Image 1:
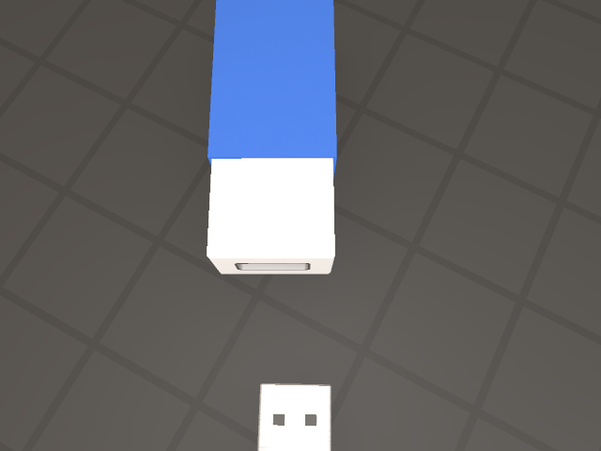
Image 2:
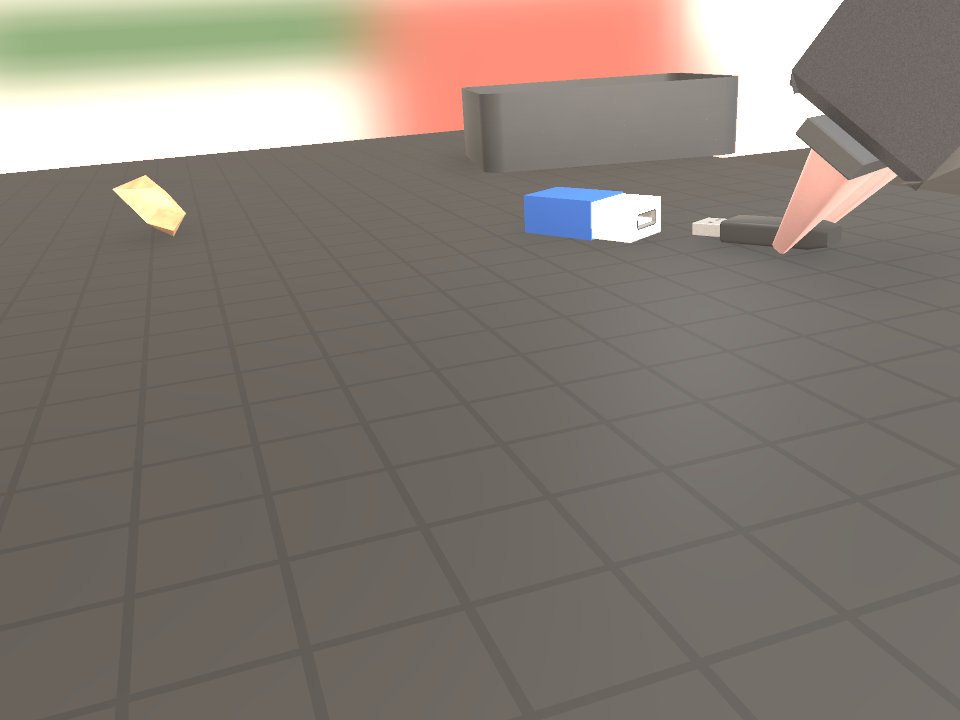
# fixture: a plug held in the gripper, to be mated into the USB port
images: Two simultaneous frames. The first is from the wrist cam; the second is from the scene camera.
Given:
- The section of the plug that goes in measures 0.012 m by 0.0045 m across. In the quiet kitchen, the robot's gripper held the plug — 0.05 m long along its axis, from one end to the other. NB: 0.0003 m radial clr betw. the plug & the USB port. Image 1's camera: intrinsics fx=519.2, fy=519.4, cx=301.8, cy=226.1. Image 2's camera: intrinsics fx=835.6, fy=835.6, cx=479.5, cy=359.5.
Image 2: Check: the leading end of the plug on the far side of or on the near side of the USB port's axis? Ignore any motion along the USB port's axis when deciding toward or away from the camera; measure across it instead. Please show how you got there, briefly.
Image 2: tip at [700, 226], USB port at [646, 219]
Image 1: tip at [295, 384], USB port at [273, 266]
Let g be the gap along the axis, d the offset away from image 2's camera, and s the offset downward in image 2
s ≈ 0.5 mm
In image 2 it looks 19.7 mm out along the axis: 0.86 g + 0.51 d = 19.7
In image 1 it looks 4.2 mm across the axis (right is positive): 0.98 d - 0.17 s = 4.2
Solving: g = 20.3 mm, d = 4.4 mm
Answer: Far side
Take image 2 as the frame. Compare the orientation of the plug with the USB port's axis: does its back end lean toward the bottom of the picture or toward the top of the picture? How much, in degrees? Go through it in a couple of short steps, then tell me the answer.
Tip at [700, 226]
30 mm back along its center line: [777, 231]
If it were straight, that would be at [778, 233]
The difference has a component of 1.9 px toward the top of the picture
At about 2.92 px/mm, that's 1.9 / 2.92 = 0.7 mm
Its back end leans asin(0.7 / 30) = 1° that way, so its tip points toward the bottom of the picture
Answer: 1 deg up
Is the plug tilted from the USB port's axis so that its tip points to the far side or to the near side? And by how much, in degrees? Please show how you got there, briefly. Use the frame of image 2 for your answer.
If it were straight, the plug would be seen about 63° from end-on
It's seen about 61° from end-on
Its back end leans 63 - 61 = 2° to the near side, so its tip points to the far side
Answer: 2 deg to the far side
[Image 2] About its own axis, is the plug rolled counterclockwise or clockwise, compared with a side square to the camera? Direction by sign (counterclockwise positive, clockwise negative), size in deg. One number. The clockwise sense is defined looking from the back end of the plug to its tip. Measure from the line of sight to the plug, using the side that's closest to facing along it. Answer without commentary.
+12
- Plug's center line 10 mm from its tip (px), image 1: [294, 446]
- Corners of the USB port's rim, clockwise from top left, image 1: [236, 263], [308, 263], [307, 269], [239, 269]
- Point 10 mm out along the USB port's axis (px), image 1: [272, 322]
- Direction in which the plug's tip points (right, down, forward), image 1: [0.02, -0.95, 0.31]
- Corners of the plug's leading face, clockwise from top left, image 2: [691, 222], [708, 217], [708, 229], [691, 235]
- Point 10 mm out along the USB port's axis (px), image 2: [669, 221]
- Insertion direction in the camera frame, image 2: [-0.74, -0.19, 0.65]
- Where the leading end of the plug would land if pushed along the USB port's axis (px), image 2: [652, 221]
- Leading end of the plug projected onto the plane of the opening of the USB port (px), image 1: [296, 268]
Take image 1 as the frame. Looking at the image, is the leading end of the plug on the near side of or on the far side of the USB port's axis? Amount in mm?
1.4 mm to the far side
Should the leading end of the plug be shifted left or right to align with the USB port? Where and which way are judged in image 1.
Left
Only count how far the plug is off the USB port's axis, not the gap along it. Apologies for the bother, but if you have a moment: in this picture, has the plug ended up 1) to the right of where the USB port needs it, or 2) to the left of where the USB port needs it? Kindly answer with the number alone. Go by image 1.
1
